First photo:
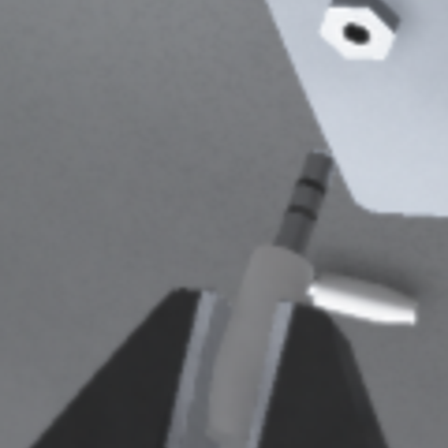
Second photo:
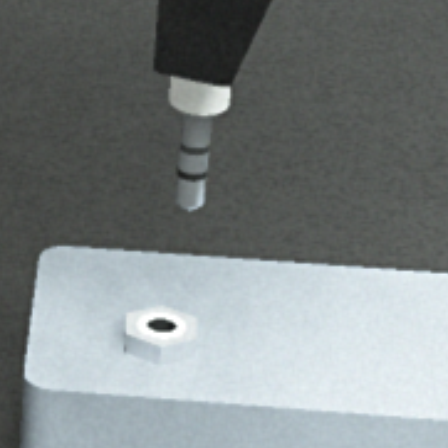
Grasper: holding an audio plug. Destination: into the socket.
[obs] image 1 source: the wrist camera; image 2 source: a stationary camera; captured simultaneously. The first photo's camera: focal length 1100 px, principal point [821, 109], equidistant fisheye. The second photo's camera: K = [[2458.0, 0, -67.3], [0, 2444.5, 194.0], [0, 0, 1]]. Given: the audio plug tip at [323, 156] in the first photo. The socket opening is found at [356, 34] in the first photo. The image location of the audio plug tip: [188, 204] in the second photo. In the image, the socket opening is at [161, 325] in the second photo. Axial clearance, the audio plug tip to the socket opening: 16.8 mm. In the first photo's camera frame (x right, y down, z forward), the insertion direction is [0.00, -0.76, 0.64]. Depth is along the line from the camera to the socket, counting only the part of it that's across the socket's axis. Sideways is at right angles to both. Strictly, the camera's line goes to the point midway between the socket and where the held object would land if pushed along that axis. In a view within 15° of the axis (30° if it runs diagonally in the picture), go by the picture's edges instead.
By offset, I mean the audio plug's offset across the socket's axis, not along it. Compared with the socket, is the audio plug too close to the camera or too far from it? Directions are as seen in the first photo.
Too far
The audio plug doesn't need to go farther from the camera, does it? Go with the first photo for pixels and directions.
No, it doesn't.
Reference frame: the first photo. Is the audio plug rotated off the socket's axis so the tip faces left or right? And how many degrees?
Right, 2°
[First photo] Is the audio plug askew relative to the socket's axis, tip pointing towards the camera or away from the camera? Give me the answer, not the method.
Towards
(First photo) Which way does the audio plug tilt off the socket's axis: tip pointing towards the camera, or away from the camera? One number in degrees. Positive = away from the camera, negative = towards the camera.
-2
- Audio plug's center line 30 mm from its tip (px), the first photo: [238, 401]
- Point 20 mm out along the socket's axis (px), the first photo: [308, 168]
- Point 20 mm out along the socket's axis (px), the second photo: [173, 180]
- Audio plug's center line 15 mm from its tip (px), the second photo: [199, 93]
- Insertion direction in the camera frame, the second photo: [-0.03, 0.89, 0.46]
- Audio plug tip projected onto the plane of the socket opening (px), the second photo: [178, 326]
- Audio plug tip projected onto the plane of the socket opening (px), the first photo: [362, 45]
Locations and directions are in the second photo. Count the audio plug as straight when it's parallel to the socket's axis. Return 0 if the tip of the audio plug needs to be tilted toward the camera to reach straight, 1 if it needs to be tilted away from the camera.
0
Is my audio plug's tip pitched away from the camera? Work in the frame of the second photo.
Yes.
